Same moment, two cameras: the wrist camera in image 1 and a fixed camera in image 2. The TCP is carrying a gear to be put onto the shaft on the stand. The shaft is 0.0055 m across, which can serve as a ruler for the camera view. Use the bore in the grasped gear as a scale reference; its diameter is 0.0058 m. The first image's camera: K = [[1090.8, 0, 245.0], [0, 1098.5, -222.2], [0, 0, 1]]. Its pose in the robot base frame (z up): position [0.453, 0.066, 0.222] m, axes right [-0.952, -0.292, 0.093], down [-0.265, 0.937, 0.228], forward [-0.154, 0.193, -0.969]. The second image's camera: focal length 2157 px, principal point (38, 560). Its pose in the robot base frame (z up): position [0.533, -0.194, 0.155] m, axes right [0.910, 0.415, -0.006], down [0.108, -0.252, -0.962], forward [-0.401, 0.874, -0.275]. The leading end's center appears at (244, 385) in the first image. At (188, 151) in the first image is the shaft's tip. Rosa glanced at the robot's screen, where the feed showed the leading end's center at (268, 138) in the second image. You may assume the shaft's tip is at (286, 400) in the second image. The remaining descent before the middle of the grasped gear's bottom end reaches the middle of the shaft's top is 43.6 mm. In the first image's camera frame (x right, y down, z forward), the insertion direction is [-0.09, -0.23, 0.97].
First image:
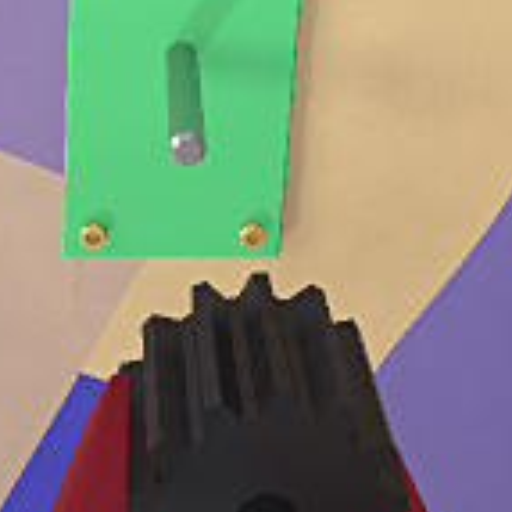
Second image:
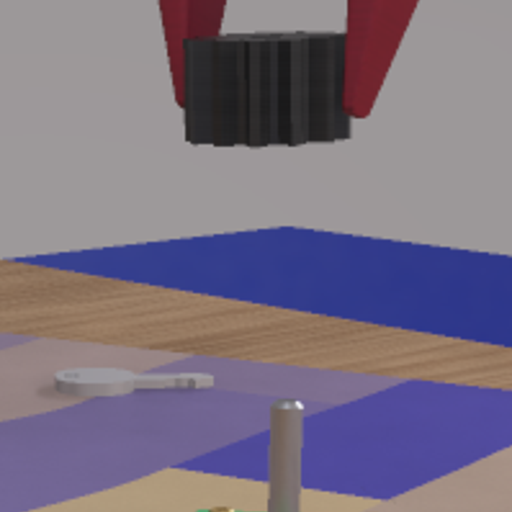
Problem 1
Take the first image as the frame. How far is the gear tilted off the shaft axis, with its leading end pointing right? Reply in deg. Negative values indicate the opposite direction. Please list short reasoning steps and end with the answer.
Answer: Leading end at (244, 385)
10 mm back along its center line: (256, 462)
If it were straight, that would be at (253, 464)
The difference has a component of 3.0 px right
At about 10.22 px/mm, that's 3.0 / 10.22 = 0.3 mm
Its back end leans asin(0.3 / 10) = 2° that way, so its leading end points left
Answer: -2
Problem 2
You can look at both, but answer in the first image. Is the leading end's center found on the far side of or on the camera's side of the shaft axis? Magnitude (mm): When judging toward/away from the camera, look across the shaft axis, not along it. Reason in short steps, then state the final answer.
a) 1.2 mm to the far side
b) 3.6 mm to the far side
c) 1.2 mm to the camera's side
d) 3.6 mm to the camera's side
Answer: The first image: leading end at (244, 385), shaft at (188, 151)
The second image: leading end at (268, 138), shaft at (286, 400)
Let g be the gap along the axis, d the offset away from the first image's camera, and s the offset to the right in the first image
s ≈ 4.0 mm
In the first image it looks 24.0 mm out along the axis: 0.53 g + 0.85 d - 0.02 s = 24.0
In the second image it looks 42.9 mm out along the axis: 0.98 g + 0.2 d - 0.01 s = 42.9
Solving: g = 43.6 mm, d = 1.2 mm
Answer: a
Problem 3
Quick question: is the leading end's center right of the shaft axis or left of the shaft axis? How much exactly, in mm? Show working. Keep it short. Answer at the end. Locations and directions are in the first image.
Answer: Leading end at (244, 385), shaft at (188, 151)
Gap along the axis ≈ 43.6 mm
Pushed straight on, it lands at (216, 155)
Its miss has a component of 27.7 px right
Scale that way ≈ 6.9 px/mm
Offset = 27.7 / 6.9 = 4.0 mm
Answer: 4.0 mm right
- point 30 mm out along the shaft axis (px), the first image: (199, 294)
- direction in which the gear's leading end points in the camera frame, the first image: [-0.12, -0.22, 0.97]
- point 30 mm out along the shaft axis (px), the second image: (291, 222)
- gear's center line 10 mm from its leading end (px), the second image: (268, 76)
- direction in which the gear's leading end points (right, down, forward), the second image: [0.04, 0.96, 0.28]
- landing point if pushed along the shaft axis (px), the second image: (262, 399)
